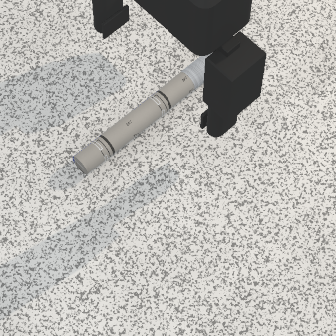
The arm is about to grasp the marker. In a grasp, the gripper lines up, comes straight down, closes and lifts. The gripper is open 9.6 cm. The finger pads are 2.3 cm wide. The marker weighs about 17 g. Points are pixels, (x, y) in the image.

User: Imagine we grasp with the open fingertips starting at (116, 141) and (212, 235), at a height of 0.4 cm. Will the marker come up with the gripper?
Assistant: No.
